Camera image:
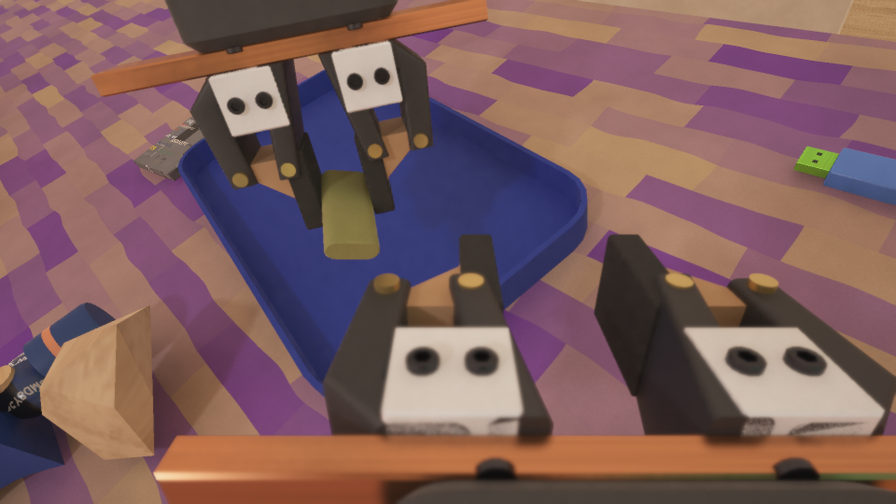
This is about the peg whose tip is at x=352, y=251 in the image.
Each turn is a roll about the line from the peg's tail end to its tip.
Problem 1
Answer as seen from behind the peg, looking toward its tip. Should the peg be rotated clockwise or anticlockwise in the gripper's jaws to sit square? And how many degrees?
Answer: Clockwise, 20°
